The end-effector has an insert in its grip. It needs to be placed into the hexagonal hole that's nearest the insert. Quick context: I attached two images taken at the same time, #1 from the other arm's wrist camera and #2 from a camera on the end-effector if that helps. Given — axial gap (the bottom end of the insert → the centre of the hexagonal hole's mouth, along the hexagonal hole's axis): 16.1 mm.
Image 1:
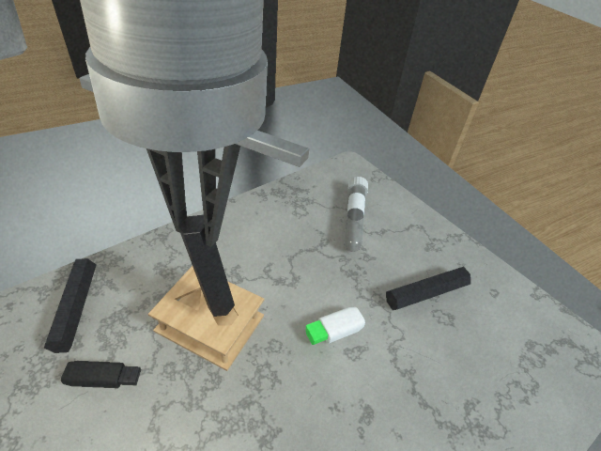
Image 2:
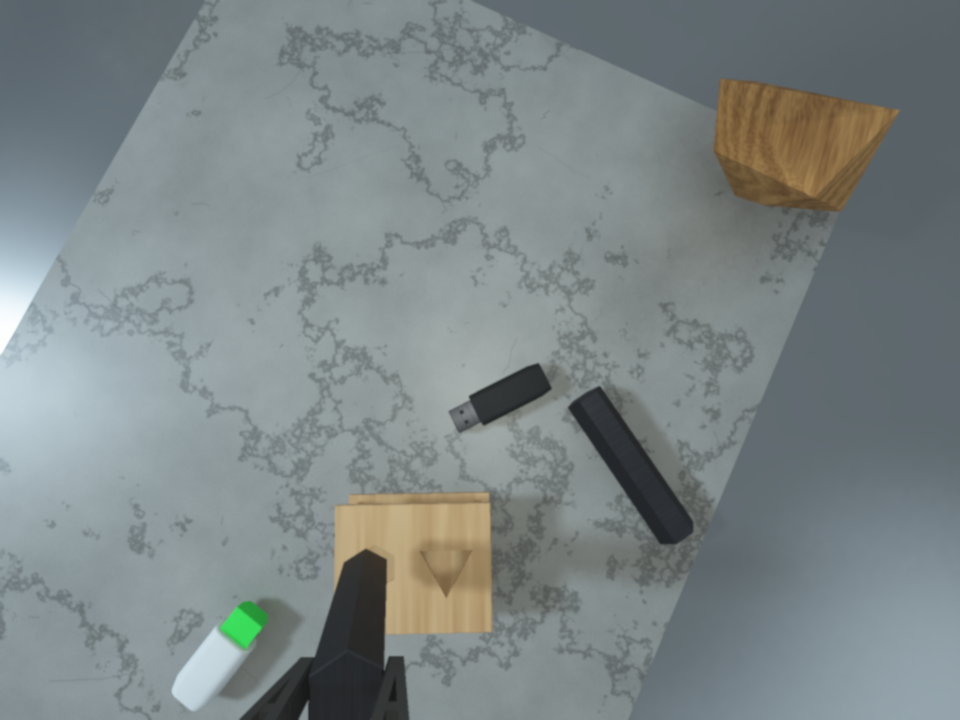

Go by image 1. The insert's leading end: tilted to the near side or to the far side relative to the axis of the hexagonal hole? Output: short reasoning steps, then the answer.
If it were straight, the insert would be seen about 34° from end-on
It's seen about 41° from end-on
Its tail end leans 41 - 34 = 7° to the far side, so its leading end points to the near side
=> near side

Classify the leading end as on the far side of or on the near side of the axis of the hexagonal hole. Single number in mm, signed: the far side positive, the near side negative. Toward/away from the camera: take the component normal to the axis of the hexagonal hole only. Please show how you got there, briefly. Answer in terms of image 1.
Image 1: leading end at [221, 306], hexagonal hole at [225, 315]
Image 2: leading end at [365, 573], hexagonal hole at [374, 567]
Let g be the gap along the axis, d the offset away from image 1's camera, and s the offset to the right in image 1
s ≈ -2.1 mm
In image 1 it looks 6.3 mm out along the axis: 0.55 g + 0.84 d = 6.3
In image 2 it looks -2.1 mm across the axis (right is positive): 0.94 d - 0.33 s = -2.1
Solving: g = 16.0 mm, d = -3.0 mm
=> -3.0

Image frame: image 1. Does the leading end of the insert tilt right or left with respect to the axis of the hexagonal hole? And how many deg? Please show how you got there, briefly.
Leading end at [221, 306]
50 mm back along its center line: [204, 257]
If it were straight, that would be at [216, 261]
The difference has a component of 11.6 px left
At about 1.62 px/mm, that's 11.6 / 1.62 = 7.2 mm
Its tail end leans asin(7.2 / 50) = 8° that way, so its leading end points right
=> right, 8°
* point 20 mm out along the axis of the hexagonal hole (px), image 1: [223, 299]
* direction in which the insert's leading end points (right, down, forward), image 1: [0.09, 0.76, 0.65]
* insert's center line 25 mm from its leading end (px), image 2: [361, 599]
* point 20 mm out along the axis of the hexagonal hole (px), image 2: [363, 586]
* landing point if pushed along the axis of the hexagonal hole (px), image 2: [374, 559]
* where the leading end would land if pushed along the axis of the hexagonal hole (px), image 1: [223, 319]
